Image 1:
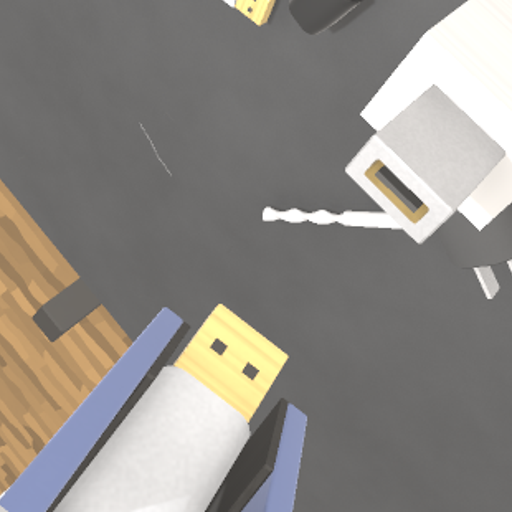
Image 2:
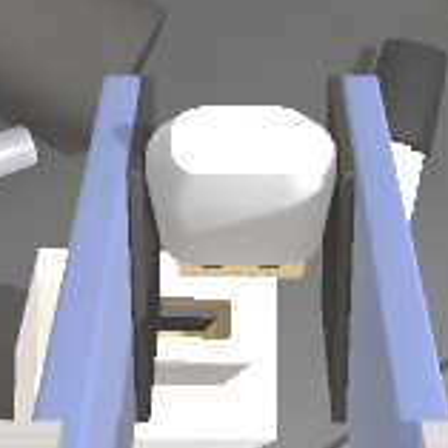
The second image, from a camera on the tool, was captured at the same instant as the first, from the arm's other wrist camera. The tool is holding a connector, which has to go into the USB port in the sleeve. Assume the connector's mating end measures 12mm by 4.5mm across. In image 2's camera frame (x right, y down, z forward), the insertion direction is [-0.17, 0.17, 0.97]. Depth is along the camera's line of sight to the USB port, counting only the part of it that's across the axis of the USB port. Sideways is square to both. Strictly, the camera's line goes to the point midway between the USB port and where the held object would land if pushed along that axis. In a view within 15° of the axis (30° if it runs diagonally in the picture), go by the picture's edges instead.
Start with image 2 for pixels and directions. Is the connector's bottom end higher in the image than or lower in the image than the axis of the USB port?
Lower
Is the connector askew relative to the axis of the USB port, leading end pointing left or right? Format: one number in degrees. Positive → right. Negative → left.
10
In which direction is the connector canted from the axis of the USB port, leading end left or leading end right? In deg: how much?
10 deg right
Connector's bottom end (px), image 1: (248, 335)
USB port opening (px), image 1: (396, 191)
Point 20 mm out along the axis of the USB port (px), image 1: (334, 252)
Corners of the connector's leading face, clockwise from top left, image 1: (220, 301), (289, 355), (276, 368), (208, 315)
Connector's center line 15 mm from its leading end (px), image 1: (191, 420)
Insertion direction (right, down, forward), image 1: [0.56, -0.42, 0.72]
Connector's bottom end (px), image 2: (241, 255)
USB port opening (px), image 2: (180, 317)
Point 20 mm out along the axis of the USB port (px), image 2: (205, 288)
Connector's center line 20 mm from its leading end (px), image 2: (241, 205)
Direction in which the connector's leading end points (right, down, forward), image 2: [0.00, 0.17, 0.98]
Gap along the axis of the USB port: 42.7 mm
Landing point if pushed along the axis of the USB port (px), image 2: (180, 324)
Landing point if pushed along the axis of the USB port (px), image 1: (398, 188)
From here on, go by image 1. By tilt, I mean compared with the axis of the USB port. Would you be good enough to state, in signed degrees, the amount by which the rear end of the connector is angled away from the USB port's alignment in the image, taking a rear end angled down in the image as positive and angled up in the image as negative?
+10°
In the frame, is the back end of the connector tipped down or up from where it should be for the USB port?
down
